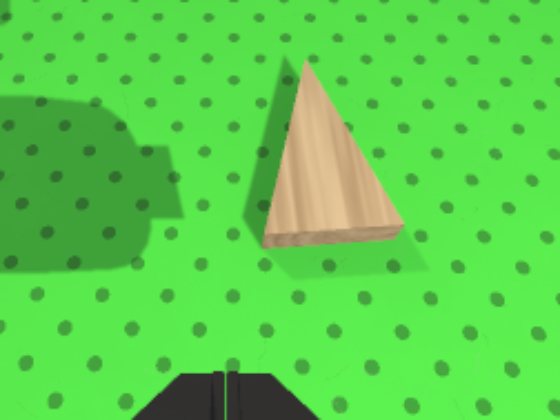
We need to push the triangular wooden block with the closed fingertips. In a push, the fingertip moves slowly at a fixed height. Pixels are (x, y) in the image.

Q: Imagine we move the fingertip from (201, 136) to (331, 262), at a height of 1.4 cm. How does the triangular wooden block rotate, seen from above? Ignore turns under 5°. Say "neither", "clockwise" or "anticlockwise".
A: anticlockwise
